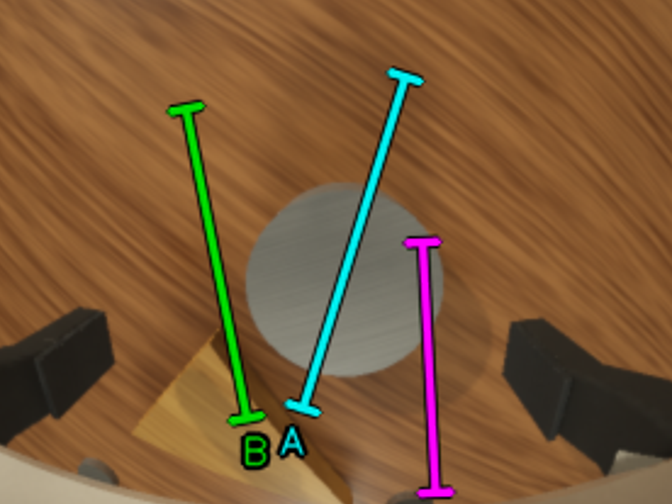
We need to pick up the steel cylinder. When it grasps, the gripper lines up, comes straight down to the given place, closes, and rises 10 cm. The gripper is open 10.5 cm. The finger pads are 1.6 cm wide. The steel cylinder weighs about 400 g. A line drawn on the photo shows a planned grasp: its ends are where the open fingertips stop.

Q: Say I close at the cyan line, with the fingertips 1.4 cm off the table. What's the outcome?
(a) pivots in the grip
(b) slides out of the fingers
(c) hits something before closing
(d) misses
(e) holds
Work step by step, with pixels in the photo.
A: Open fingertips: (302, 408) and (405, 77)
Way in: clear.
The fingers overlap it by 1.1 cm from their tips.
Width at the pads: 5.1 cm
Once gripped, the pads press on it head-on.
Weight: about 400 g
Center of mass: (344, 275), 0.0 cm horizontally from the middle of where it's gripped
The pads can hold that.
Answer: e
